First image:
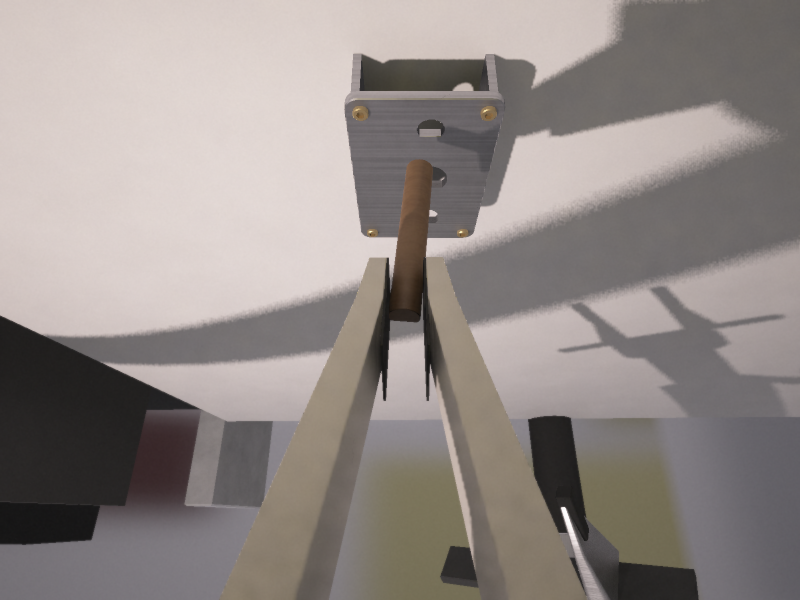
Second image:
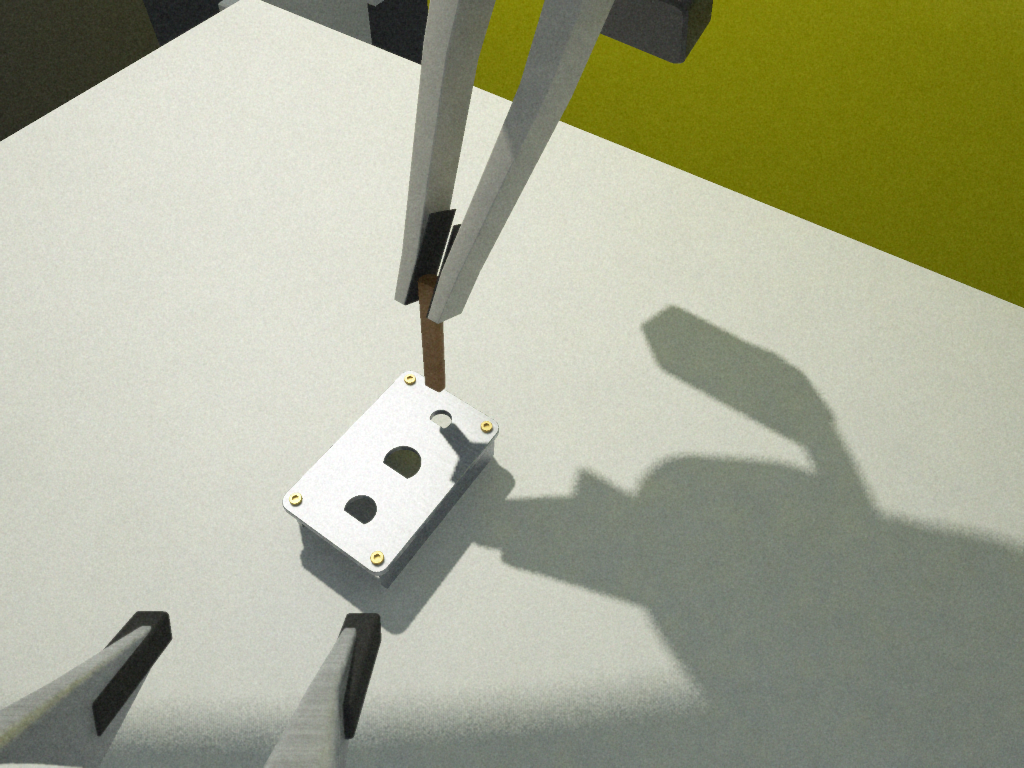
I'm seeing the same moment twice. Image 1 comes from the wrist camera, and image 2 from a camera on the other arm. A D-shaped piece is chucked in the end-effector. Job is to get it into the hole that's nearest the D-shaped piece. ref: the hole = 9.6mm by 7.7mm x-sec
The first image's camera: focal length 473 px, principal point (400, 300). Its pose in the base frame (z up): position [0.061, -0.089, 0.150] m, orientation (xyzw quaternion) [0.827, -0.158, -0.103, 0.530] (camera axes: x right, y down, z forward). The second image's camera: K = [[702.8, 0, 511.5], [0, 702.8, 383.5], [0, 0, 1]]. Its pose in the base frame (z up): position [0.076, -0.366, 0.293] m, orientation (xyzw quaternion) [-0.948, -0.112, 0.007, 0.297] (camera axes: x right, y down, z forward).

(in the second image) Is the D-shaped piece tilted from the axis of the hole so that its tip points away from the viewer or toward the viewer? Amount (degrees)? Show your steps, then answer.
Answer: Tip at (435, 385)
50 mm back along its center line: (430, 294)
If it were straight, that would be at (430, 309)
The difference has a component of 15.4 px away from the viewer
At about 2.06 px/mm, that's 15.4 / 2.06 = 7.5 mm
Its rear end leans asin(7.5 / 50) = 9° that way, so its tip points toward the viewer
=> Toward, 9°
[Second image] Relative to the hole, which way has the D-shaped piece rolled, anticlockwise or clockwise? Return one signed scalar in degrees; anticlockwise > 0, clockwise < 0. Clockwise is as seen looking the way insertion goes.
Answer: 1
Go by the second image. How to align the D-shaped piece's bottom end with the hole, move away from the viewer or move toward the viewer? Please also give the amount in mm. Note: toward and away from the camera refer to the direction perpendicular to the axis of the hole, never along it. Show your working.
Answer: The second image: tip at (435, 385), hole at (440, 419)
The first image: tip at (419, 169), hole at (430, 130)
Let g be the gap along the axis, d the offset away from the second image's camera, and s the offset to the right in the second image
s ≈ -1.5 mm
In the second image it looks 14.2 mm out along the axis: 0.52 g + 0.85 d = 14.2
In the first image it looks 11.8 mm out along the axis: 0.72 g - 0.57 d - 0.41 s = 11.8
Solving: g = 19.4 mm, d = 4.9 mm
=> Toward, 4.9 mm
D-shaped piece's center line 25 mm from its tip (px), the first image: (413, 227)
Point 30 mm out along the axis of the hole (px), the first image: (432, 200)
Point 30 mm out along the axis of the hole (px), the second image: (438, 380)
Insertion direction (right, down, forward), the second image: [-0.05, 0.56, 0.82]
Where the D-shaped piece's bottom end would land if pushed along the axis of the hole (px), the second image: (436, 410)
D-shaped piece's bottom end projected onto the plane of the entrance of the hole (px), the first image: (419, 124)
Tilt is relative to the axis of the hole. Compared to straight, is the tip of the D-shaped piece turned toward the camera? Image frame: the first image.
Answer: No
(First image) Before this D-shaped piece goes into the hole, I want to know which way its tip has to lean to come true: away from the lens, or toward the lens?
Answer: Toward the lens
